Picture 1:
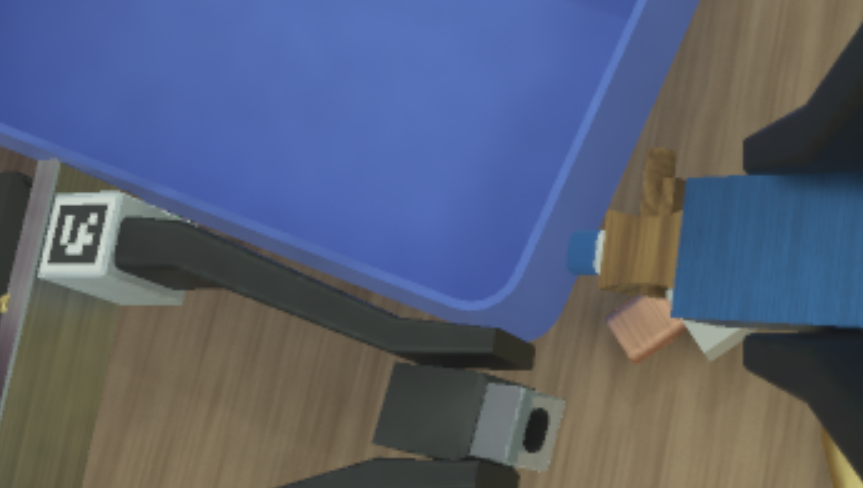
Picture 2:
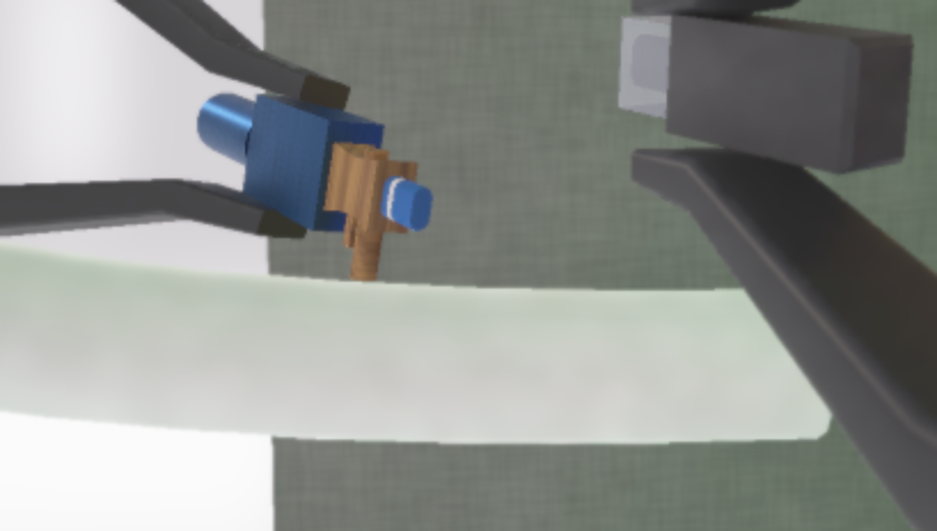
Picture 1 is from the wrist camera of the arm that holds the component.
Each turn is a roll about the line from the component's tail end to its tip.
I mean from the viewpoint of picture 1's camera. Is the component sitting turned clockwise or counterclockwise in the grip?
Clockwise

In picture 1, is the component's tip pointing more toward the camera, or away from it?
Away

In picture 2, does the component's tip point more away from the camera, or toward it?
Toward
